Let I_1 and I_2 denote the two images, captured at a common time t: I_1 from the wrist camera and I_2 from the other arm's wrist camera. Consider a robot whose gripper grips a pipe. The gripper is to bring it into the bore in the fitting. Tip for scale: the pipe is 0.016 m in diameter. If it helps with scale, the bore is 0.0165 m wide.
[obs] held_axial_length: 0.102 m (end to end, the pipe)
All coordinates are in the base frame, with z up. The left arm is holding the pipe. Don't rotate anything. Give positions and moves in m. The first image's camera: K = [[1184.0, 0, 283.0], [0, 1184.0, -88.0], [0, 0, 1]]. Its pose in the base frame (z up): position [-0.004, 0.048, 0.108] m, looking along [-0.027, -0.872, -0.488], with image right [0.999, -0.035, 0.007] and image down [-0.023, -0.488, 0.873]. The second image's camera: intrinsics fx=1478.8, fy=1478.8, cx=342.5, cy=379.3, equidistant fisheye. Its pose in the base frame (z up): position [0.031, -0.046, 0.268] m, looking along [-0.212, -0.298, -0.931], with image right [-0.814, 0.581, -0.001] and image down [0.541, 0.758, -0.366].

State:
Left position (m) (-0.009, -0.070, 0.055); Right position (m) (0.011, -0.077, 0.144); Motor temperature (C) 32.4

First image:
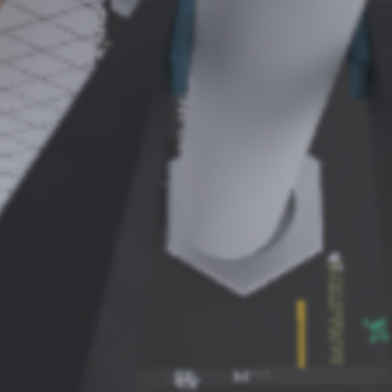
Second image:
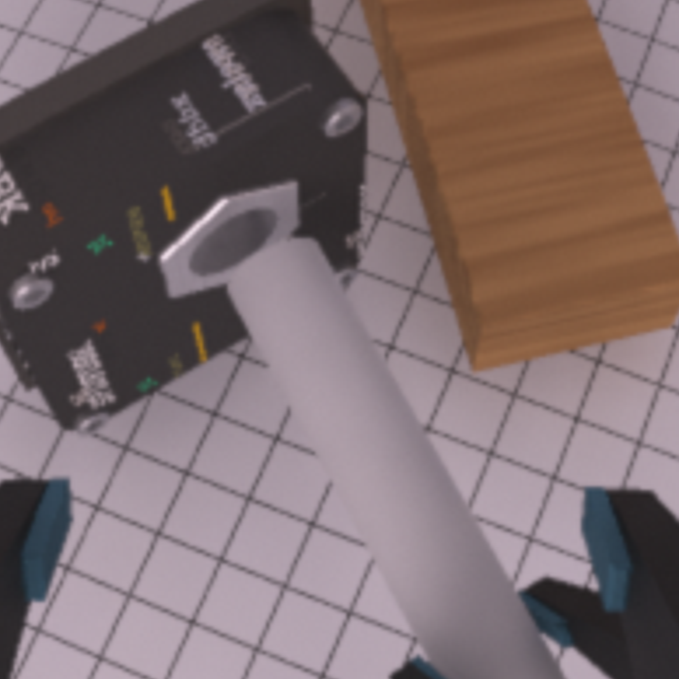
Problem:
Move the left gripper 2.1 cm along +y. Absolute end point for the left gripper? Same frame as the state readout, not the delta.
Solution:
(-0.009, -0.049, 0.055)
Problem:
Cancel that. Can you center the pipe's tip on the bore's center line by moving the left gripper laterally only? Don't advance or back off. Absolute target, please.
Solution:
(-0.007, -0.070, 0.052)
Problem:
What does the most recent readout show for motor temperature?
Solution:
32.4 C
